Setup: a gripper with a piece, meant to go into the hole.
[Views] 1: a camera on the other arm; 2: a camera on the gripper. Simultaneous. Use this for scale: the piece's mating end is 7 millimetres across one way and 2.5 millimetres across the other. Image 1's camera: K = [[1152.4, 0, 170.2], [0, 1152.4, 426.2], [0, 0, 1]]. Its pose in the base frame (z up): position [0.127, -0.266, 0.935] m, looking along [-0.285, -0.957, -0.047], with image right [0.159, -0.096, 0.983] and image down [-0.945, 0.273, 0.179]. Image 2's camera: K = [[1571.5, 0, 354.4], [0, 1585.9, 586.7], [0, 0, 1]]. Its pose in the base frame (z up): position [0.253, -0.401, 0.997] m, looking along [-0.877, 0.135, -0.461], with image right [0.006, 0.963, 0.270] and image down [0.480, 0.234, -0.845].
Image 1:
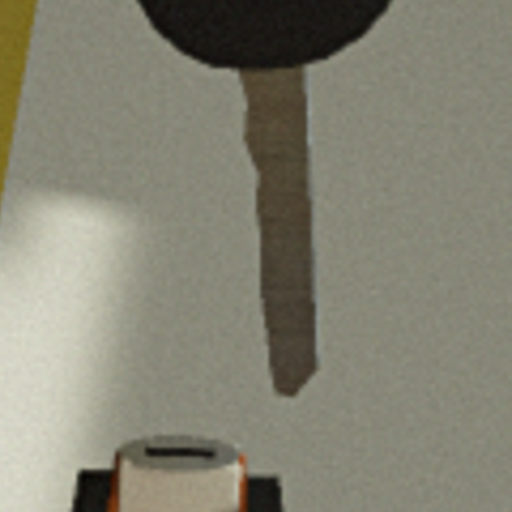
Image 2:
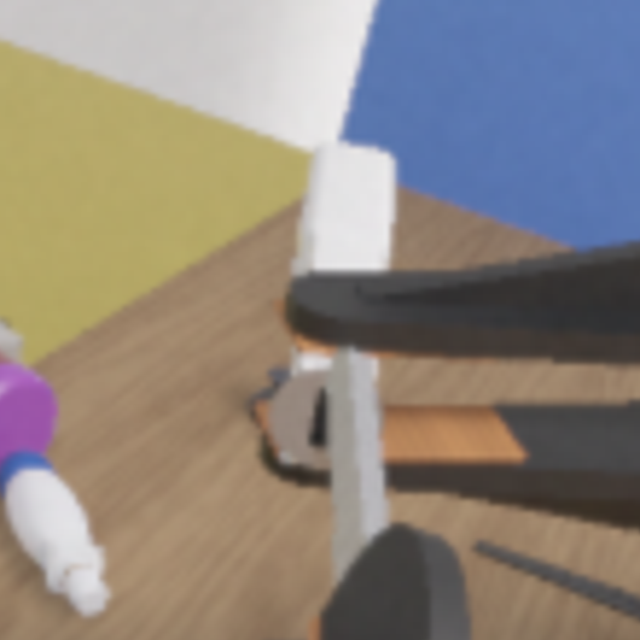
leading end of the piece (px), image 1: (288, 391)
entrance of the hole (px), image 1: (179, 452)
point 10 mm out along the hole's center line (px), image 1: (183, 362)
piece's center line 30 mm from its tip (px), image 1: (273, 102)
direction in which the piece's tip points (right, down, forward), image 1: [0.09, 0.92, 0.37]
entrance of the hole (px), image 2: (326, 419)
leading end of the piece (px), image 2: (343, 361)
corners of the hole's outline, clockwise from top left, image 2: (318, 387), (346, 392), (333, 451), (306, 446)
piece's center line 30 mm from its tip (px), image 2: (358, 556)
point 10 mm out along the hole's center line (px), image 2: (322, 466)
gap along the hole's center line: 7 mm
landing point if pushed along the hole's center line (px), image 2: (345, 329)
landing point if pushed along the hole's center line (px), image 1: (283, 456)

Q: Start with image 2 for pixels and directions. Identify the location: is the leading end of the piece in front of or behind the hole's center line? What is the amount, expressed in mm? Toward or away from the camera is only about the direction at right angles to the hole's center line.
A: in front, 11 mm

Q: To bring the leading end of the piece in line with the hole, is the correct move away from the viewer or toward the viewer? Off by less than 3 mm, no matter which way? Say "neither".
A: away

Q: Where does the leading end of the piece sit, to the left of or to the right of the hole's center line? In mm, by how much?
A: right, 1 mm

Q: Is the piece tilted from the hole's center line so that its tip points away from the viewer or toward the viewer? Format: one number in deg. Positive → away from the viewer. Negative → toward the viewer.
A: -7

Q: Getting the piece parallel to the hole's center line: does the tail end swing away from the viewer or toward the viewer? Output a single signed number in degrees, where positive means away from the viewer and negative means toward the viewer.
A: -7

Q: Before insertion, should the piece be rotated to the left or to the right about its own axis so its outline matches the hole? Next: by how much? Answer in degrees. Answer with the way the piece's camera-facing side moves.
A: left, 16°

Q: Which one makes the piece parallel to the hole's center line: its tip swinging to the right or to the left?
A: right

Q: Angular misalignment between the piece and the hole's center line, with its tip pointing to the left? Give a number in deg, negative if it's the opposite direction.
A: +5
